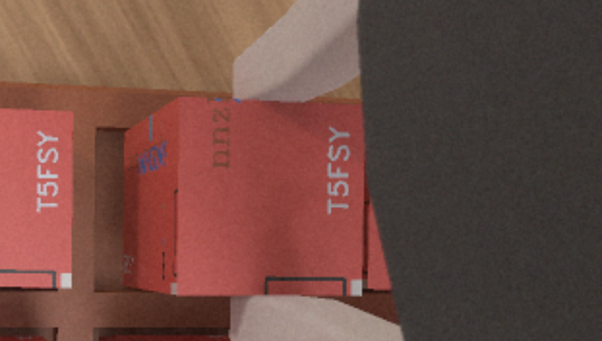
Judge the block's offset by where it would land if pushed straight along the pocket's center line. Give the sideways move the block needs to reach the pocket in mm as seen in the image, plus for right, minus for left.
-1.0 mm

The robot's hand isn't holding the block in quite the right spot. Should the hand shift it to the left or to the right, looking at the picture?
It should shift it to the left.

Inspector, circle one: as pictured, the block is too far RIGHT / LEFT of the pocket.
Right
